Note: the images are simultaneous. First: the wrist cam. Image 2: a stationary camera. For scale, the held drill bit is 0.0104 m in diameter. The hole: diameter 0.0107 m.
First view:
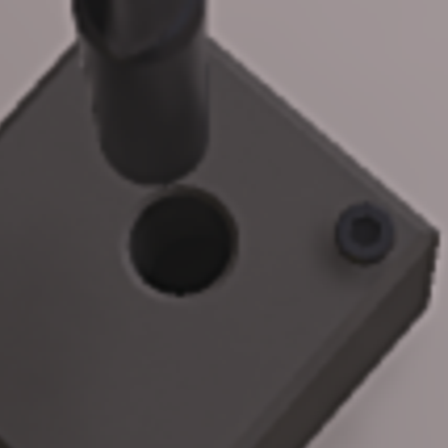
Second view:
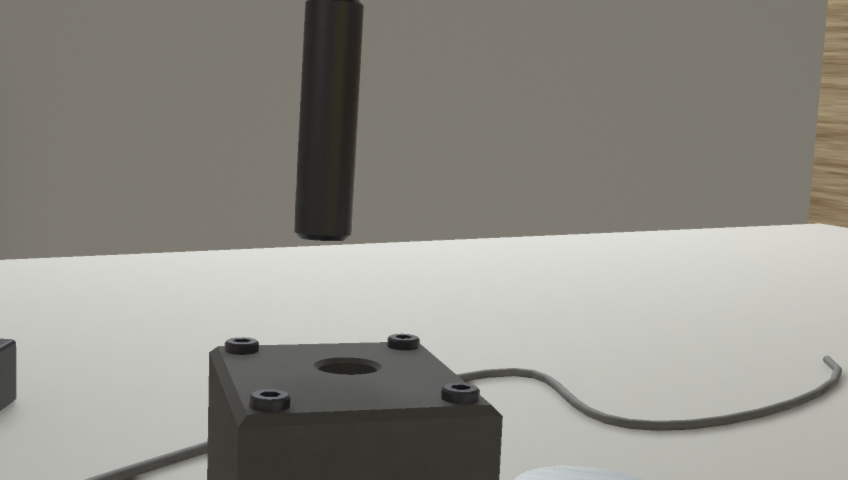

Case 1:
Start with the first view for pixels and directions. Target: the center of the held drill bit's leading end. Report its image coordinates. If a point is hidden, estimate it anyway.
(154, 135)
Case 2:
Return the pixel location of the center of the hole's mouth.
(179, 243)
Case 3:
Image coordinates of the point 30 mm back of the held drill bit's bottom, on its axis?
(143, 43)
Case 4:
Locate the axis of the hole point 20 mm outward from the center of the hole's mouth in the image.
(162, 205)
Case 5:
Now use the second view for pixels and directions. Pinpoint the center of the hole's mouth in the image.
(347, 365)
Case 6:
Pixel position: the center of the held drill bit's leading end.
(322, 238)
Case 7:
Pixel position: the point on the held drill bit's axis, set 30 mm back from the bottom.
(331, 70)
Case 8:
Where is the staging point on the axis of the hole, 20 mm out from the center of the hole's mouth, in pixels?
(351, 256)
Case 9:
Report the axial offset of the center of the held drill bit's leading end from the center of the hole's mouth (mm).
22.4 mm
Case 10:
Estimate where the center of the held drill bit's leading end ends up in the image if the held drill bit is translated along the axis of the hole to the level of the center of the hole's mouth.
(318, 360)
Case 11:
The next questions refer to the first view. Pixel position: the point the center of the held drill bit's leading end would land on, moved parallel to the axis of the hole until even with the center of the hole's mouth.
(174, 184)
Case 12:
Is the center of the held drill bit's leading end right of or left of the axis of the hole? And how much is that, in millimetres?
left, 0.6 mm
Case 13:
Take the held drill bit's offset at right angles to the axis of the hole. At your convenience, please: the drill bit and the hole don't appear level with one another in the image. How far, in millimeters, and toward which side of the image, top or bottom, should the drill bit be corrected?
Toward the bottom, 6.2 mm
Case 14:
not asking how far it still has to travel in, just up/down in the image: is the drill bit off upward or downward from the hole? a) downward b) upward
b
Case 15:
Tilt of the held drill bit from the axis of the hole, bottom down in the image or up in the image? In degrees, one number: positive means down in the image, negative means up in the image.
+1.2
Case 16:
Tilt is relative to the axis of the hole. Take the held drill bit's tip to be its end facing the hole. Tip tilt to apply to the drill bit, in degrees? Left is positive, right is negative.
-3.5°
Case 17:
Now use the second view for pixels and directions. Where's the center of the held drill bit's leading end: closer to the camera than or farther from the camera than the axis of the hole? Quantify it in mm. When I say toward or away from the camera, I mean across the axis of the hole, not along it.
farther, 3.2 mm
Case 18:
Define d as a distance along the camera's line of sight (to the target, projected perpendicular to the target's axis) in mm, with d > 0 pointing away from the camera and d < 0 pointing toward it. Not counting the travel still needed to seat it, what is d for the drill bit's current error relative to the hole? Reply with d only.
3.2
